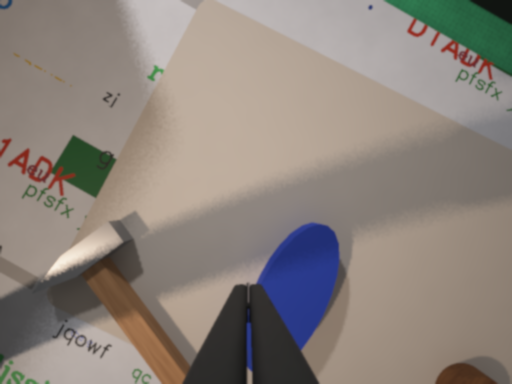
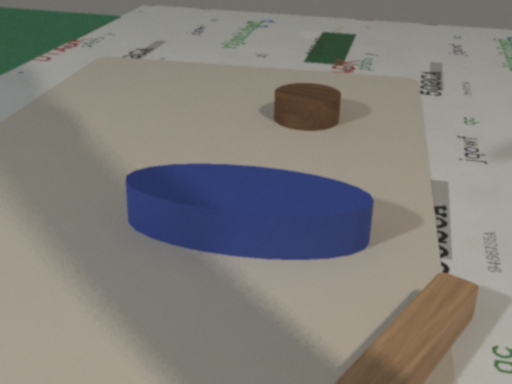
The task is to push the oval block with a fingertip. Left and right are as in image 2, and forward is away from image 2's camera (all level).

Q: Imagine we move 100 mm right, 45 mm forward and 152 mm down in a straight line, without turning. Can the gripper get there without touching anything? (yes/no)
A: no
